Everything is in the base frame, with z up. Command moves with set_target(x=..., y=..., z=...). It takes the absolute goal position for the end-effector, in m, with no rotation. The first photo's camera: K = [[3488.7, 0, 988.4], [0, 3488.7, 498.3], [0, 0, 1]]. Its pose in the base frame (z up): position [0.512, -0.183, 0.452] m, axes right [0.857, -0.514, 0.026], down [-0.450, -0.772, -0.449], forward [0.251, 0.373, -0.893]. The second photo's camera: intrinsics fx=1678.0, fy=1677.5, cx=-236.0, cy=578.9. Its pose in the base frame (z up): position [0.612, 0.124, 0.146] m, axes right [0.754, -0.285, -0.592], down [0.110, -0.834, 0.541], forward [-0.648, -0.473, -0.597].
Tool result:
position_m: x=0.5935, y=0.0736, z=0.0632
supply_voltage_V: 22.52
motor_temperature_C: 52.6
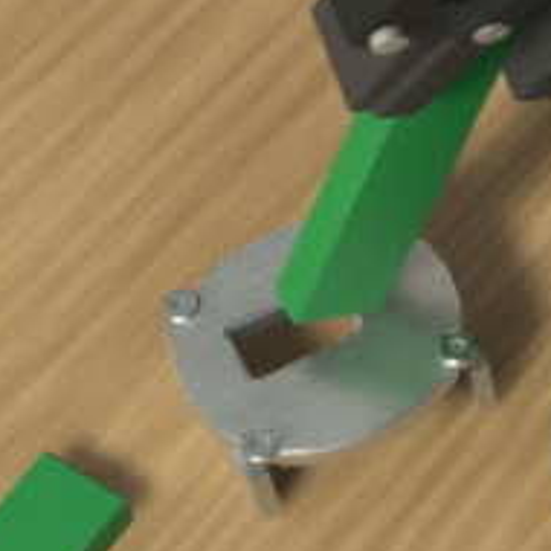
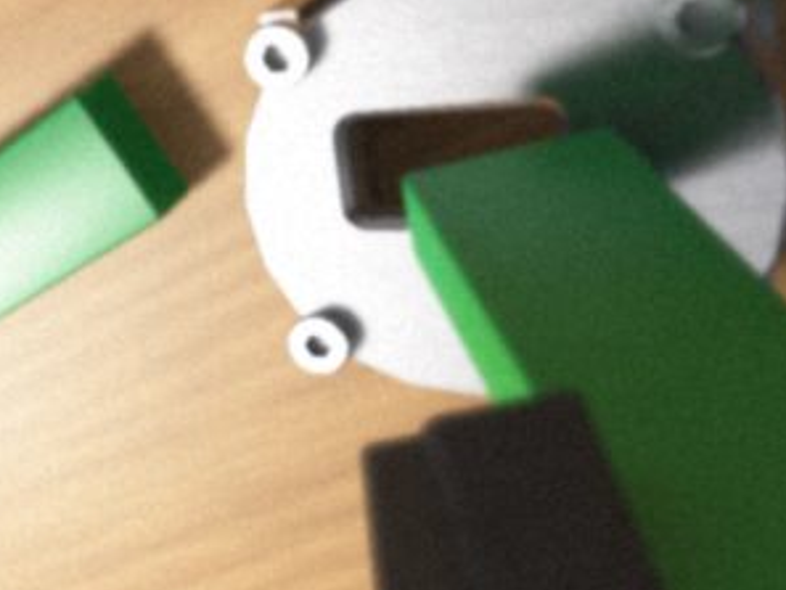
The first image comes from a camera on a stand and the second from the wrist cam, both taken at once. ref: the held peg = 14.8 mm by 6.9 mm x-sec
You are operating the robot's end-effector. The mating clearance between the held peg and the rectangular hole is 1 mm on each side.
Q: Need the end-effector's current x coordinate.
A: 0.5935 m

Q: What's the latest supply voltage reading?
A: 22.52 V

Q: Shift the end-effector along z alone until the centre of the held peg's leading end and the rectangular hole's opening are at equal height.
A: set_target(x=0.5935, y=0.0736, z=0.0596)
